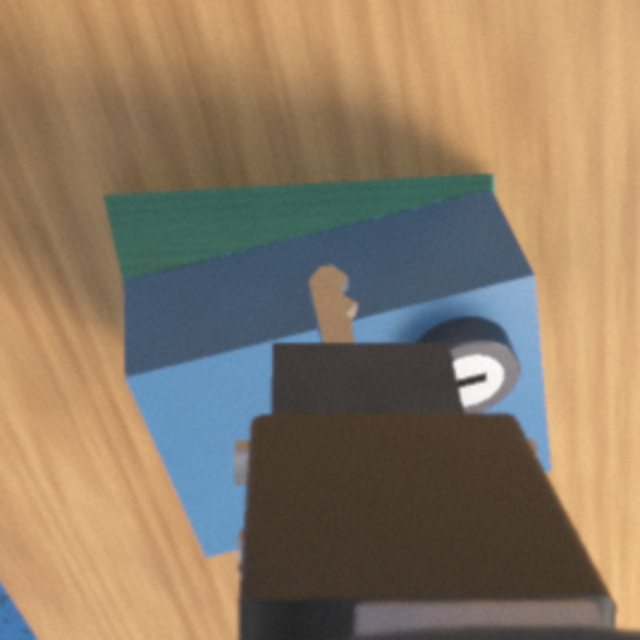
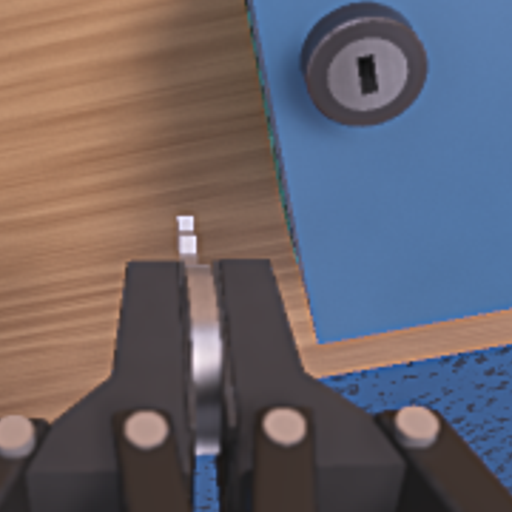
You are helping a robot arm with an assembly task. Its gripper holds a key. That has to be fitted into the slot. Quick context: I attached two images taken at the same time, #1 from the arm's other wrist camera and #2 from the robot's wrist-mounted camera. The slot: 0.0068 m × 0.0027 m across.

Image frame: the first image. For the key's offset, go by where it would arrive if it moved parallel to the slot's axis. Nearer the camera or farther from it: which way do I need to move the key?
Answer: Farther from it.

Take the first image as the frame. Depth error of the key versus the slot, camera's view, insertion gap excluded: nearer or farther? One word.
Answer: nearer

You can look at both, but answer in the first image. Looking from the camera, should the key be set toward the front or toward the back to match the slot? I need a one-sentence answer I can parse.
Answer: It should be set toward the back.

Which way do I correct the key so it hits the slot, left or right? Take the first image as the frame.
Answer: right

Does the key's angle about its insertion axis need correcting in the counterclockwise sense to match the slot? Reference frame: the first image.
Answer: Yes.
